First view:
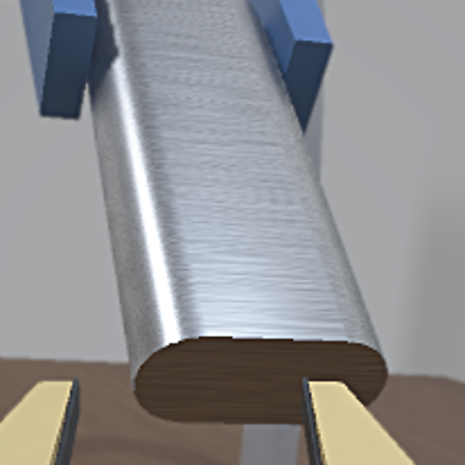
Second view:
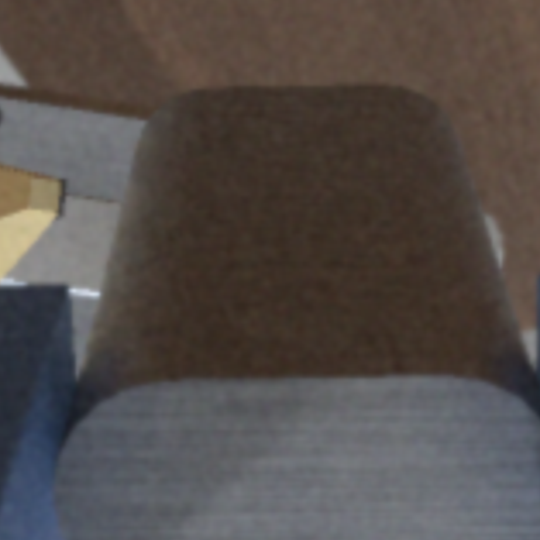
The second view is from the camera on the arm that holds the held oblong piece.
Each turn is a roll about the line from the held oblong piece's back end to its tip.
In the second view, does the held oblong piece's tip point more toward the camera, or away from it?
away
